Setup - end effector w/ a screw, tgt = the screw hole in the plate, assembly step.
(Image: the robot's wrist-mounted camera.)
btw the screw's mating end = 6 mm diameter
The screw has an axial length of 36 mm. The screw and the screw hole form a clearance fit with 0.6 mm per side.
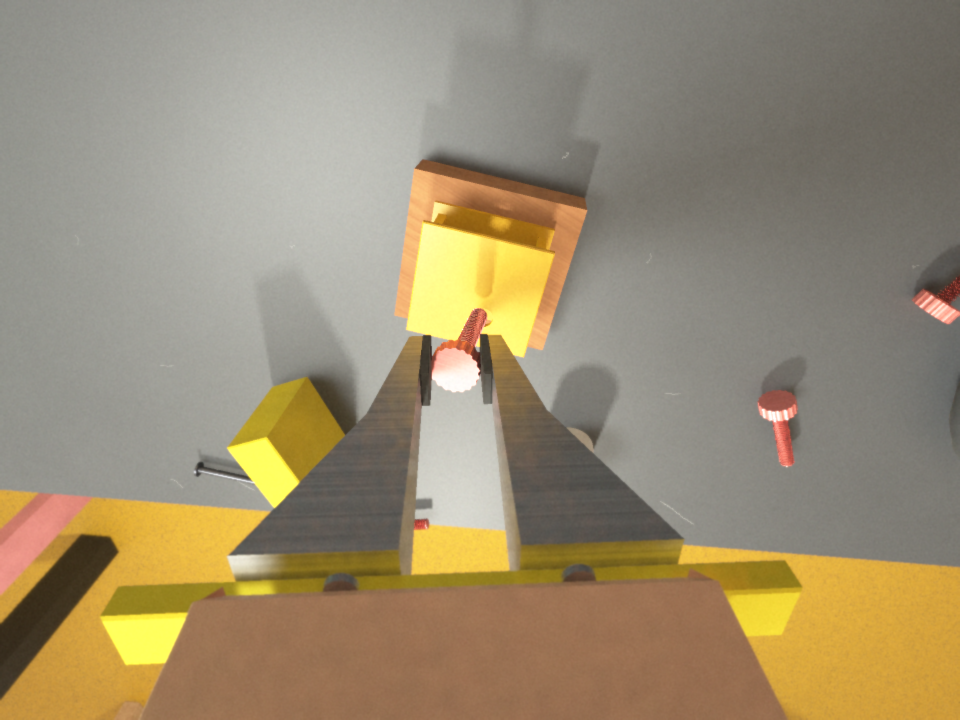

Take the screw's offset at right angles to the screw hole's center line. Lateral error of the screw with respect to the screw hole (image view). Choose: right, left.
Left
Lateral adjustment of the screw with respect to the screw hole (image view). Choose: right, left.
Right
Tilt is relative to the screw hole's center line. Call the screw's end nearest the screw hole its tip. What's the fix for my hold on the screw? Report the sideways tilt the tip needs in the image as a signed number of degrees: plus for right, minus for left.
-5°
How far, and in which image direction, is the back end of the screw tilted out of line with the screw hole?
5° to the left
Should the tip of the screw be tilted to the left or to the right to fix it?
The tip should be tilted to the left.
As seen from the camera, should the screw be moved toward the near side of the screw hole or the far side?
far
